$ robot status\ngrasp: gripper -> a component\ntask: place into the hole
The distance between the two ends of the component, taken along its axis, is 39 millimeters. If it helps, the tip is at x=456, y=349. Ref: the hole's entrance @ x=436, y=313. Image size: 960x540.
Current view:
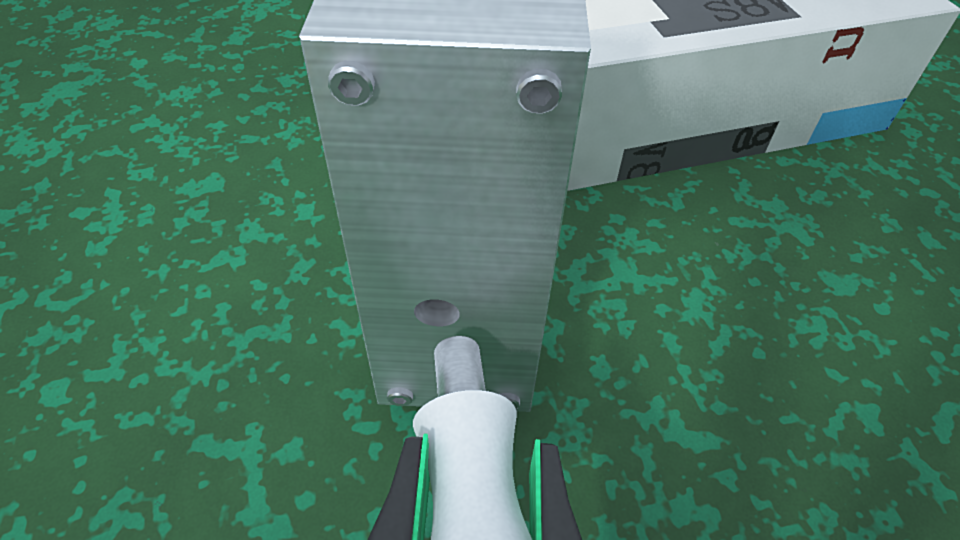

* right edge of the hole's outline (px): x=459, y=315
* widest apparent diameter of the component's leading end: 45 px
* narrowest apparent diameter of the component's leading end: 28 px
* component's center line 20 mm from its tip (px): x=469, y=453
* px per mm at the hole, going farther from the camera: 3.3
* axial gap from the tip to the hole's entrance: 6 mm
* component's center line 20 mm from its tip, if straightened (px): x=447, y=459
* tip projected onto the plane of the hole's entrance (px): x=458, y=320
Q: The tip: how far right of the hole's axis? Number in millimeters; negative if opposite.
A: 4
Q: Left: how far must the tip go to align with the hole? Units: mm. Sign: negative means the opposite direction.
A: 4
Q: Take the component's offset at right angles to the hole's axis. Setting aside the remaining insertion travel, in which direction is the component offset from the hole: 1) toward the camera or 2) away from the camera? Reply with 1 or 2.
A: 2
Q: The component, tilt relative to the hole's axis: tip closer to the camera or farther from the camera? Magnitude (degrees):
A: 5.9° farther
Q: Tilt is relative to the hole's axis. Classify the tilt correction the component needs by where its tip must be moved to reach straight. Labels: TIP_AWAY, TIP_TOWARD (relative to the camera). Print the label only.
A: TIP_TOWARD
